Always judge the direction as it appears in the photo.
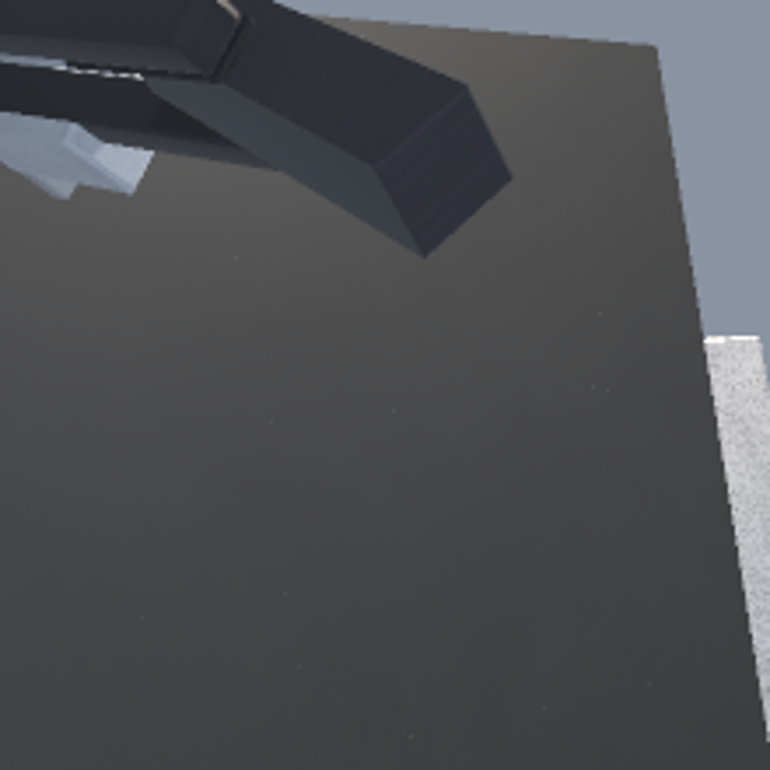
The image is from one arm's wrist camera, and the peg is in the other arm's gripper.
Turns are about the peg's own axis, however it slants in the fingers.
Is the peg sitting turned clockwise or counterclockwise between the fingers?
clockwise
